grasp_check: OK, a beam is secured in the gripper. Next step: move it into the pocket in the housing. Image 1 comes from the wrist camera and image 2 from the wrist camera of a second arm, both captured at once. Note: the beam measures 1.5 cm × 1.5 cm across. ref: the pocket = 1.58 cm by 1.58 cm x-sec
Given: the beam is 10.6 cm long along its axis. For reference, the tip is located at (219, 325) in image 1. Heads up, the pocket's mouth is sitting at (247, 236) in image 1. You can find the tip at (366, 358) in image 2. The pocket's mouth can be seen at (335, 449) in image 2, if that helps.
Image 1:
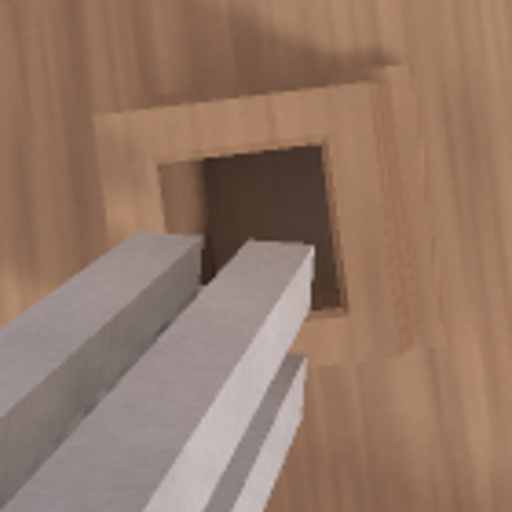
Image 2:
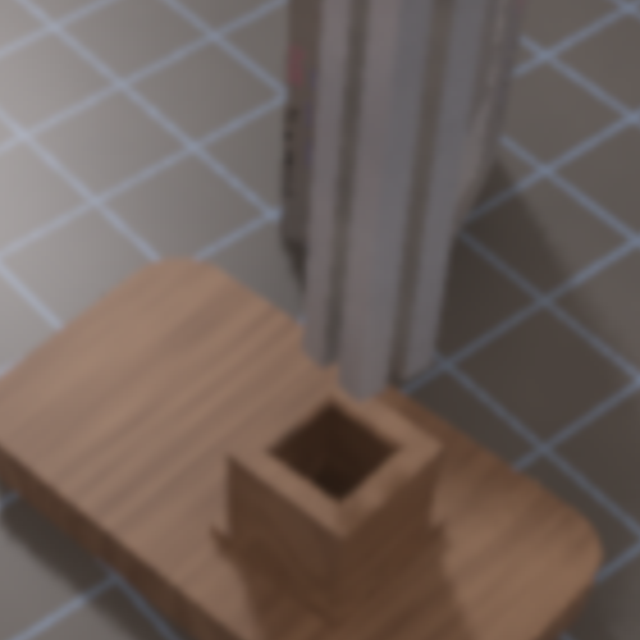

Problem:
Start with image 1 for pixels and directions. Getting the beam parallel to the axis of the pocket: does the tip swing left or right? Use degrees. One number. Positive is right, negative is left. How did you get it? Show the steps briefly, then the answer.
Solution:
Tip at (219, 325)
50 mm back along its center line: (98, 482)
If it were straight, that would be at (38, 426)
The difference has a component of 58.7 px right
At about 17.12 px/mm, that's 58.7 / 17.12 = 3.4 mm
Its back end leans asin(3.4 / 50) = 4° that way, so its tip points left
Answer: 4
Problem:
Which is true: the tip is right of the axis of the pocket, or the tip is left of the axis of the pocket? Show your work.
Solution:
Tip at (219, 325), pocket at (247, 236)
Gap along the axis ≈ 17.8 mm
Pushed straight in, it lands at (259, 303)
Its miss has a component of 11.5 px right
Scale that way ≈ 10.48 px/mm
Offset = 11.5 / 10.48 = 1.1 mm
Answer: Right
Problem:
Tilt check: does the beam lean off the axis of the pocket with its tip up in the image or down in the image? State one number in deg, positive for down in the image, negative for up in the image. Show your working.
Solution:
Tip at (219, 325)
50 mm back along its center line: (98, 482)
If it were straight, that would be at (38, 426)
The difference has a component of 56.2 px down in the image
At about 17.14 px/mm, that's 56.2 / 17.14 = 3.3 mm
Its back end leans asin(3.3 / 50) = 4° that way, so its tip points up in the image
Answer: -4
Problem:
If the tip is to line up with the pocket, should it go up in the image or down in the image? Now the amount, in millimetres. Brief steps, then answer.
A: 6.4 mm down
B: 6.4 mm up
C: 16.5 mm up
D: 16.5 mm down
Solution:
Tip at (219, 325), pocket at (247, 236)
Gap along the axis ≈ 17.8 mm
Pushed straight in, it lands at (259, 303)
Its miss has a component of 66.7 px down in the image
Scale that way ≈ 10.5 px/mm
Offset = 66.7 / 10.5 = 6.4 mm
Answer: B
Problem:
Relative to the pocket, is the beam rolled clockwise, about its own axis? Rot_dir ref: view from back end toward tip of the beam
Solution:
Yes
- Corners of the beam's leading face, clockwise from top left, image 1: (136, 231), (314, 244), (301, 417), (125, 405)
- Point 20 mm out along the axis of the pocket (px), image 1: (201, 252)
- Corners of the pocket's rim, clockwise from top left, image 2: (269, 451), (330, 399), (400, 447), (339, 502)
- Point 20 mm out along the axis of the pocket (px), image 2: (342, 372)
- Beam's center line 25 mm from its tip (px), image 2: (379, 236)
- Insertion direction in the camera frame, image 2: [0.03, 0.55, 0.84]
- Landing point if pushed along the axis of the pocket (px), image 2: (358, 426)
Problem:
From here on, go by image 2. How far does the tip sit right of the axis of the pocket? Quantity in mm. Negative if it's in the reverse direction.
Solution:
3.6
